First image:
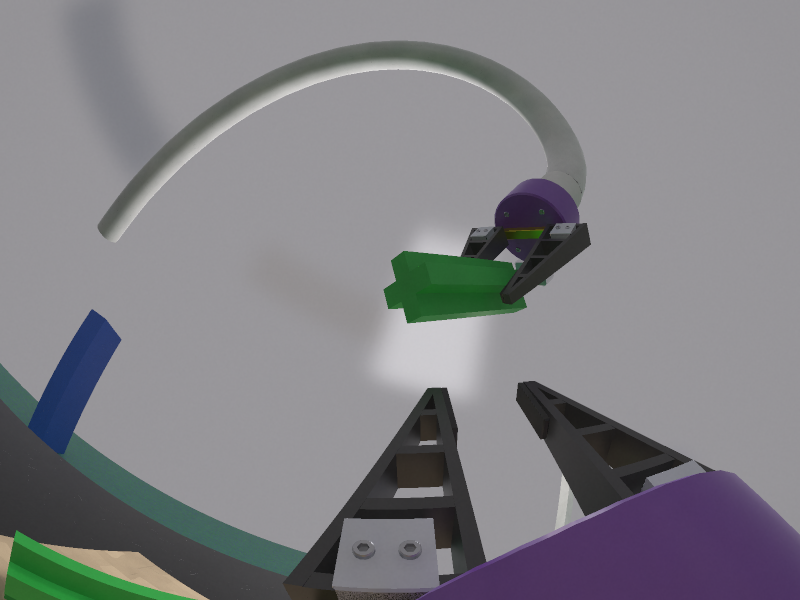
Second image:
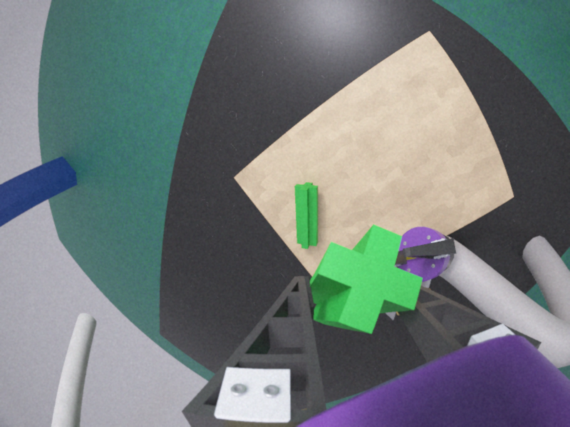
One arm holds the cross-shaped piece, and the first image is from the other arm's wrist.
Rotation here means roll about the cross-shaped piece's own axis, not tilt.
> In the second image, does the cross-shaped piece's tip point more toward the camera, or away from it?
away
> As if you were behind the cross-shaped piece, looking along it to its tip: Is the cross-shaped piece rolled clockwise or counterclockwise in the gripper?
clockwise
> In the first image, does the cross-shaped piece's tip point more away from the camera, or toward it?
toward
